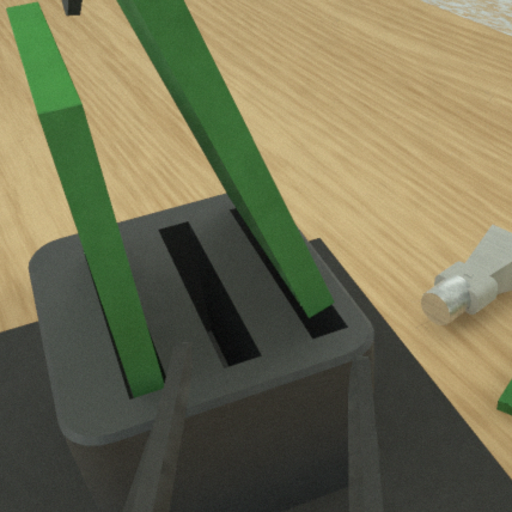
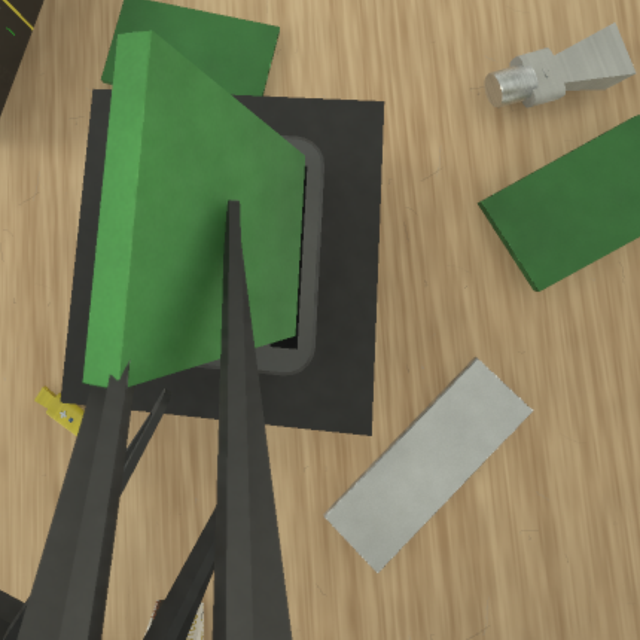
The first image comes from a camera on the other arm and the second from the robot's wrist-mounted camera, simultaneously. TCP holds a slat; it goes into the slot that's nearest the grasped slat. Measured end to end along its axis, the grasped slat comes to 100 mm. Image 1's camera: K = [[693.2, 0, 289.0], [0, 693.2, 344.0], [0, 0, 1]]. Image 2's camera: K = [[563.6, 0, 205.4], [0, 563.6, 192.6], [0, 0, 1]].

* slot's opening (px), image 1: (282, 261)
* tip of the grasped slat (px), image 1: (276, 244)
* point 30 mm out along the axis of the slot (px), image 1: (270, 149)
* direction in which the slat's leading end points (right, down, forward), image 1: [0.37, 0.60, 0.71]
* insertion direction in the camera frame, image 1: [0.08, 0.73, 0.68]
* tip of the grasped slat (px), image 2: (290, 243)
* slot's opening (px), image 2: (289, 255)
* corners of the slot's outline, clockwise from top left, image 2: (281, 164), (307, 166), (297, 349), (270, 346)
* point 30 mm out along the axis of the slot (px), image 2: (293, 252)
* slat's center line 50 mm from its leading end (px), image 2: (232, 229)
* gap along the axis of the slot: 2.8 mm
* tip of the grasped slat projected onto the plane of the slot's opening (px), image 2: (290, 243)
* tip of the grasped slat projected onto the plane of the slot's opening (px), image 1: (277, 254)

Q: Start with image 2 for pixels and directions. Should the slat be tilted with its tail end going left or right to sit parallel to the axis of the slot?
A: right

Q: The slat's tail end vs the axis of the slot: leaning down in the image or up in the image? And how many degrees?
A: up, 1°

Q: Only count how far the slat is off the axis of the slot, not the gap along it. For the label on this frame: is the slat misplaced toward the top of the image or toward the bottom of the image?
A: Top

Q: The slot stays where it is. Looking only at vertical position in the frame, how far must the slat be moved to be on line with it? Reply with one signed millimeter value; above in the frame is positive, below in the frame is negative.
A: -3.6 mm
